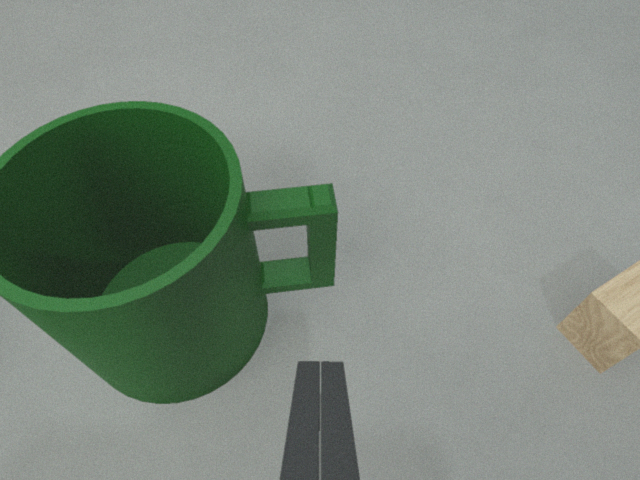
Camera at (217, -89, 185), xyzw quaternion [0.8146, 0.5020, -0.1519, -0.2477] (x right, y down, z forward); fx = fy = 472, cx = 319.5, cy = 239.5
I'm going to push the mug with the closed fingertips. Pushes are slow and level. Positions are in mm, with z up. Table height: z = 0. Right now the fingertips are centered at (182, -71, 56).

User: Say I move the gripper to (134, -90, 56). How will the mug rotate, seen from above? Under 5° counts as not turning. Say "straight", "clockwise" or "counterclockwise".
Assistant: straight

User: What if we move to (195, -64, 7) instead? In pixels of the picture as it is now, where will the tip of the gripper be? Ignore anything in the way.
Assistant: (355, 450)

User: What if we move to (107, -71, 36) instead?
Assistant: (233, 225)

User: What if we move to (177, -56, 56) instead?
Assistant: (360, 345)

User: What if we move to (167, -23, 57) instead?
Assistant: (436, 270)

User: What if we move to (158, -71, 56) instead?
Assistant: (284, 310)
